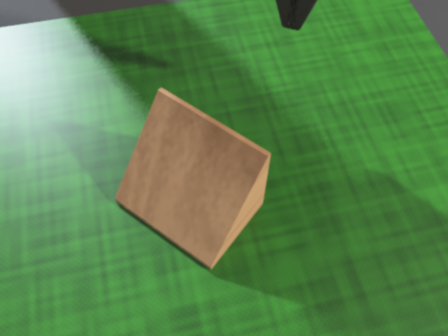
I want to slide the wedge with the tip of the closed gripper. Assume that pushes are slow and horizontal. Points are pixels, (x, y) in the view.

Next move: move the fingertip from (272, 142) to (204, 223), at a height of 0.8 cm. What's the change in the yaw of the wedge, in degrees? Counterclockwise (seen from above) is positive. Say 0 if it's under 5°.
-52
